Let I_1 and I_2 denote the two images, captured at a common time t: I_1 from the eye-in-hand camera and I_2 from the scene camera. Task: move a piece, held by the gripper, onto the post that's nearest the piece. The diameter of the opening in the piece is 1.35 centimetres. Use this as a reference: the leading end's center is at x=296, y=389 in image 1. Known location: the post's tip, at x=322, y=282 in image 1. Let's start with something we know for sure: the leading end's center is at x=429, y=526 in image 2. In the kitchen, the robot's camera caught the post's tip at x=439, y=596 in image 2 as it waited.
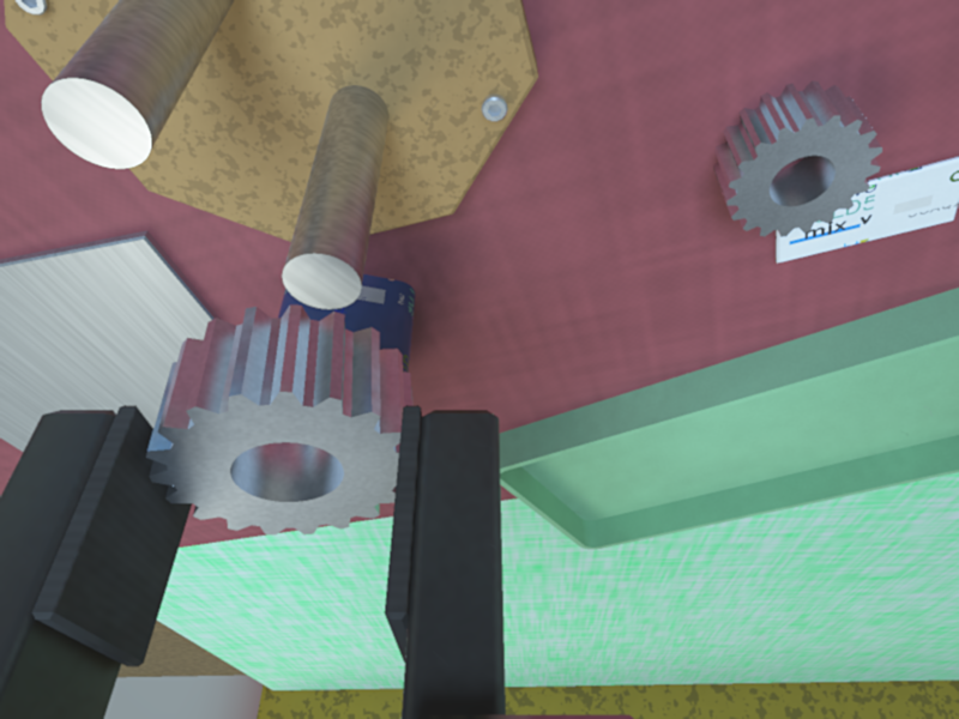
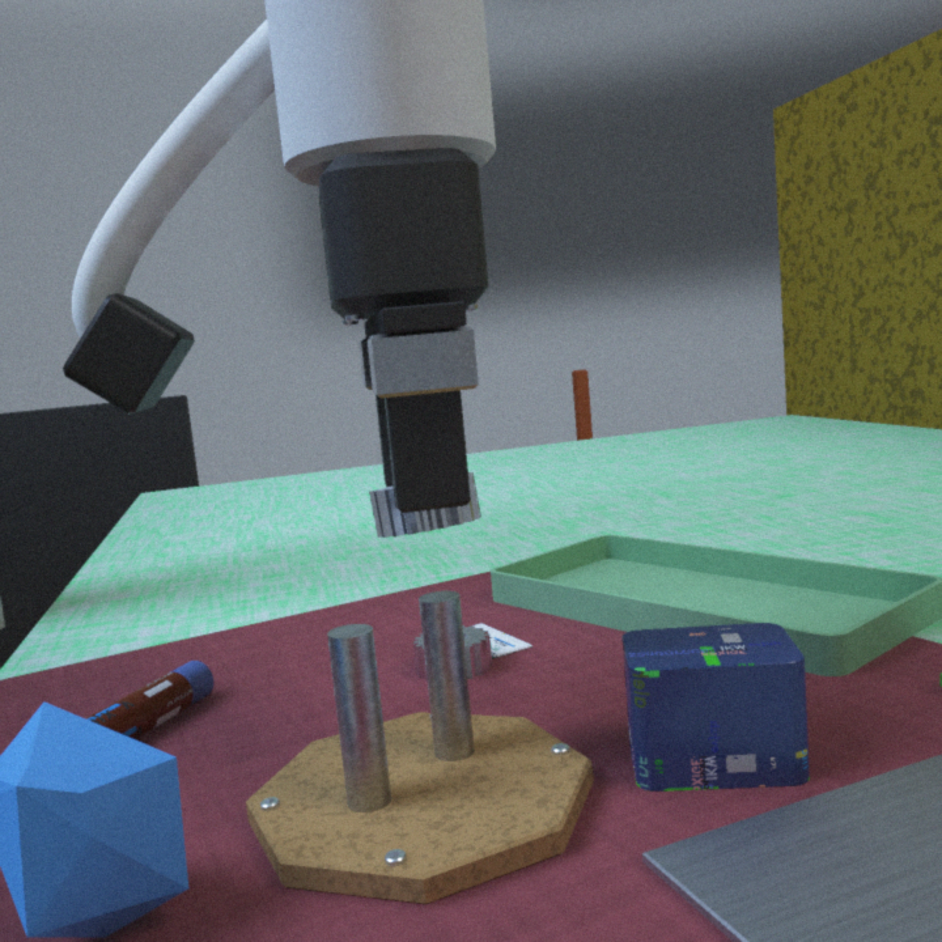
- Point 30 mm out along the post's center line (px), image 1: x=286, y=445
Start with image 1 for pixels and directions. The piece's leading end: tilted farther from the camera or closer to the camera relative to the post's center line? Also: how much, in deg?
6° farther
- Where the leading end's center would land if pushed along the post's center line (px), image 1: x=321, y=278
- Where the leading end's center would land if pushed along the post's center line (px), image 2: x=436, y=596
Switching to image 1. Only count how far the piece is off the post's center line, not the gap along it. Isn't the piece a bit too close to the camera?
Yes
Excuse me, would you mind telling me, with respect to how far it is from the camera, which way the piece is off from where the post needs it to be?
Too near the camera
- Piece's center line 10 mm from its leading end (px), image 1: x=290, y=449
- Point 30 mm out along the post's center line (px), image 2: x=429, y=499
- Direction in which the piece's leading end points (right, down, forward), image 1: [-0.12, -0.73, 0.67]
